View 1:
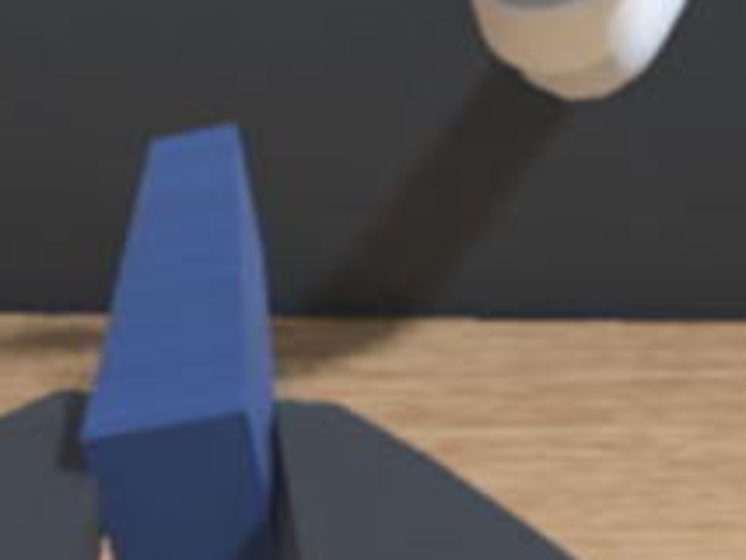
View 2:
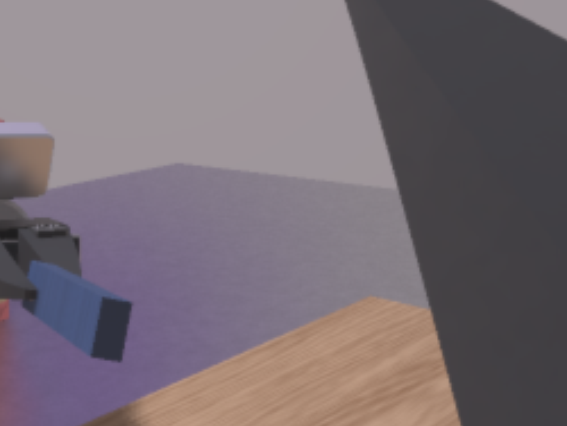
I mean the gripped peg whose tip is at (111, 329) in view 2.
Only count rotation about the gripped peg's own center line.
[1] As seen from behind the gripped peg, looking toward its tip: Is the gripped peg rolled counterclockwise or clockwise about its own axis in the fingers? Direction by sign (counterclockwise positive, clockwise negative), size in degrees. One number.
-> 14

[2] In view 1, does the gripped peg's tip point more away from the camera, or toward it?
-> away

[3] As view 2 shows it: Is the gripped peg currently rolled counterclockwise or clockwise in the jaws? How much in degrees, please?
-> 14° clockwise

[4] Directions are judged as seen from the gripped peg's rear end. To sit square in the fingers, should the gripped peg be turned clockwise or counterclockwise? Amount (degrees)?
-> 14° clockwise

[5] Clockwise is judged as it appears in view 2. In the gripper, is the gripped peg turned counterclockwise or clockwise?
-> clockwise
